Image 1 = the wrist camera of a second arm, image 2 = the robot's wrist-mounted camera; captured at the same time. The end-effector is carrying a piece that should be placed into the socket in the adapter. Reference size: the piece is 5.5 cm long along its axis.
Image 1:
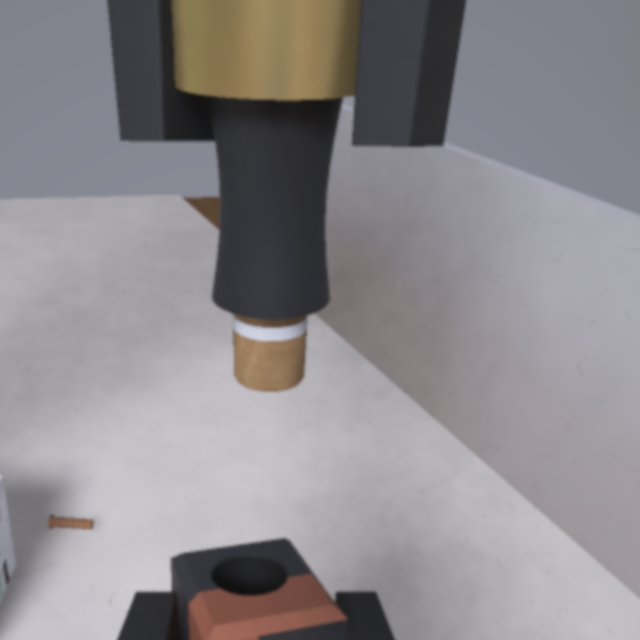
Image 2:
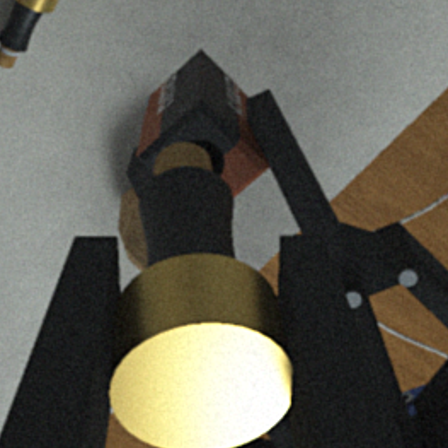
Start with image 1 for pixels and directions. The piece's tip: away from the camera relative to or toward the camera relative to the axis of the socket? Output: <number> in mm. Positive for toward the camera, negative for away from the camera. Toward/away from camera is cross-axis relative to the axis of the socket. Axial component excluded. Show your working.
Image 1: leading end at (269, 375), socket at (249, 573)
Image 2: leading end at (182, 165), socket at (199, 162)
Let g be the gap along the axis, d the offset away from image 1's camera, and s the offset to the right in image 1
s ≈ 2.5 mm
In image 1 it looks 31.2 mm out along the axis: 0.84 g + 0.54 d - 0.01 s = 31.2
In image 2 it looks 0.5 mm out along the axis: 0.41 g - 0.82 d - 0.39 s = 0.5
Solving: g = 29.0 mm, d = 12.7 mm
Answer: -12.7
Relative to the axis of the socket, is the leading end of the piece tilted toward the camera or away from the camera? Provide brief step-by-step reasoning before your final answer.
If it were straight, the piece would be seen about 73° from end-on
It's seen about 63° from end-on
Its rear end leans 73 - 63 = 10° toward the camera, so its leading end points away from the camera
Answer: Away
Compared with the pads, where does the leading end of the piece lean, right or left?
Left
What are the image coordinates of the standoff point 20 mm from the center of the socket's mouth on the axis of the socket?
(251, 458)
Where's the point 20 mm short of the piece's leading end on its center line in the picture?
(271, 250)
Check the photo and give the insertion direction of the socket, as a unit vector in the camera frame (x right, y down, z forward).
[-0.02, 0.92, 0.40]
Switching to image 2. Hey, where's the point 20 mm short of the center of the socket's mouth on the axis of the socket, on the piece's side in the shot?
(198, 201)
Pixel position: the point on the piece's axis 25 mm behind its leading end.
(190, 248)
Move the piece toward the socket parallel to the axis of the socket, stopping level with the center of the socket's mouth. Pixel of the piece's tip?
(185, 113)
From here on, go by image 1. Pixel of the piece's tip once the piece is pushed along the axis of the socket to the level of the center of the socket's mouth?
(265, 534)
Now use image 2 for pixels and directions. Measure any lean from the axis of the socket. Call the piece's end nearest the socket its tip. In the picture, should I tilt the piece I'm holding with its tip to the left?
No
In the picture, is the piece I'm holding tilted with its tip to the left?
Yes
